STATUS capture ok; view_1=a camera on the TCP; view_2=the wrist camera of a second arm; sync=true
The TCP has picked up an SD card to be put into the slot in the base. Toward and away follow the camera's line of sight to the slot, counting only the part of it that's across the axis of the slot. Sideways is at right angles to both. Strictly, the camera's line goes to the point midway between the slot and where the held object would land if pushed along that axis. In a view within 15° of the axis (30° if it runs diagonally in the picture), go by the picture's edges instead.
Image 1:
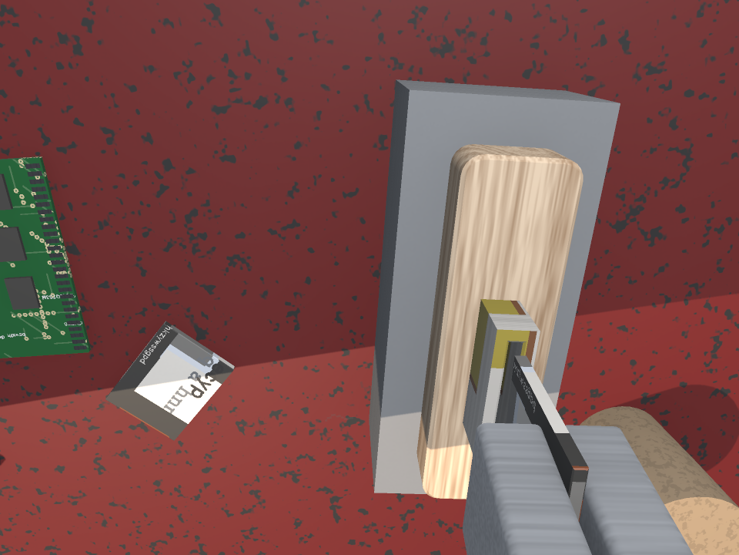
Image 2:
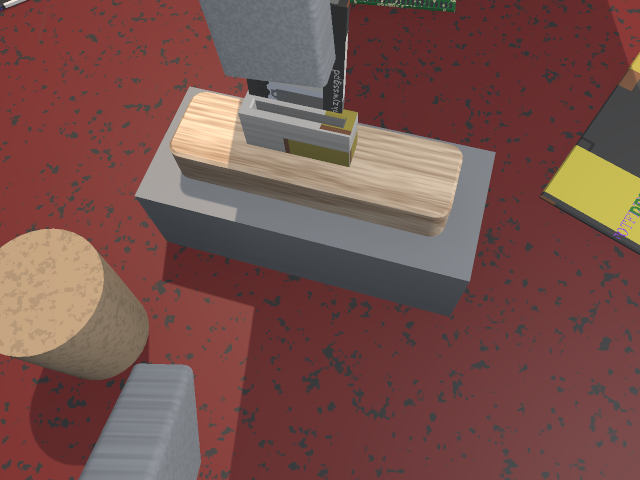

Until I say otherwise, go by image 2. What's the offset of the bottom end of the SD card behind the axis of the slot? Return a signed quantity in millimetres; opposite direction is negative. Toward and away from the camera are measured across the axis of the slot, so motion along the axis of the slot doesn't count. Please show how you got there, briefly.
Image 2: leading end at (296, 101), slot at (297, 112)
Image 1: leading end at (512, 413), slot at (506, 400)
Let g be the gap along the axis, d the offset away from image 2's camera, and s the offset to the right in image 2
s ≈ 0.0 mm
In image 2 it looks 2.7 mm out along the axis: 0.62 g + 0.78 d = 2.7
In image 1 it looks 0.0 mm across the axis (right is positive): -1.0 d + 0.09 s = 0.0
Solving: g = 4.4 mm, d = 0.0 mm
=> 0.0
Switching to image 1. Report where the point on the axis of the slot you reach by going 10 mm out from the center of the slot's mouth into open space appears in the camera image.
(520, 432)
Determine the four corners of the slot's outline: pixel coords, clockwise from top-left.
(509, 343), (523, 343), (503, 453), (490, 452)
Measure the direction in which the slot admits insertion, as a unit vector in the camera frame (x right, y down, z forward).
[-0.03, -0.37, 0.93]
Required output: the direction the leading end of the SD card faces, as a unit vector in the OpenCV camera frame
[0.00, -0.33, 0.94]
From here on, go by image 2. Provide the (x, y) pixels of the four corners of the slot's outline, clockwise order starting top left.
(254, 98), (345, 118), (342, 126), (251, 106)
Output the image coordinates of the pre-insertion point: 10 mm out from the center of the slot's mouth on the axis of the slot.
(294, 86)
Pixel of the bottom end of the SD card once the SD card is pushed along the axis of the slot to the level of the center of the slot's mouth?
(297, 112)
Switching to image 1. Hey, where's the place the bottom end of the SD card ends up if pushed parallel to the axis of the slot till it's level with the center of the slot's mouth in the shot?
(506, 400)
